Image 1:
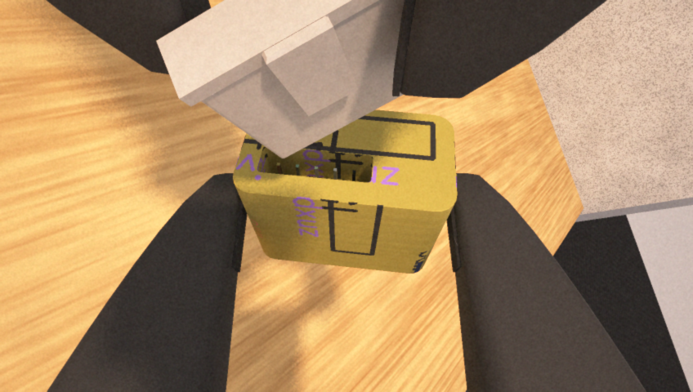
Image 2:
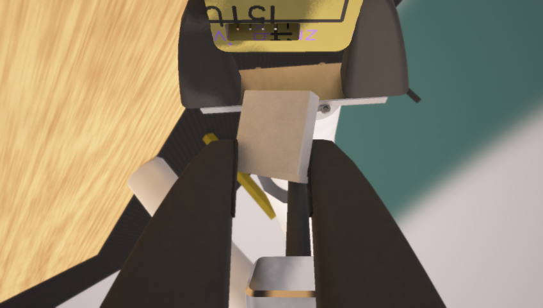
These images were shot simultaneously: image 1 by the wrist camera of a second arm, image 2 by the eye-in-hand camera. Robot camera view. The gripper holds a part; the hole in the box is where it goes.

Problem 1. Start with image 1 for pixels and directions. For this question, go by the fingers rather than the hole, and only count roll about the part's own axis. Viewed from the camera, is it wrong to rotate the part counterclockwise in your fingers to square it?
Yes
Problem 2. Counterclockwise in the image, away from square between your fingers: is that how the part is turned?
Yes
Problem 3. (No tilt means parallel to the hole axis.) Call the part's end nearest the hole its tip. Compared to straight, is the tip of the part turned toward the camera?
No
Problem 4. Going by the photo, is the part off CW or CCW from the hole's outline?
It's off 30° CCW.
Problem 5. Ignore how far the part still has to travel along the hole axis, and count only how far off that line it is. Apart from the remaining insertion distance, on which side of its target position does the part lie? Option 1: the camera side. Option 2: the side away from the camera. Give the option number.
1
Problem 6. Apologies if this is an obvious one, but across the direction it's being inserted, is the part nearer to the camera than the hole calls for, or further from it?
nearer
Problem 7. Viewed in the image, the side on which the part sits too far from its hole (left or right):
Right
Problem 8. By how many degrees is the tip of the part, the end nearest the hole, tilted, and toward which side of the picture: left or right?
14° to the right
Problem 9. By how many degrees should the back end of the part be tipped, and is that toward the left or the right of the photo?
14°, toward the right.
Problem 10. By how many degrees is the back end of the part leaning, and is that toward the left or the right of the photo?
14°, toward the left.
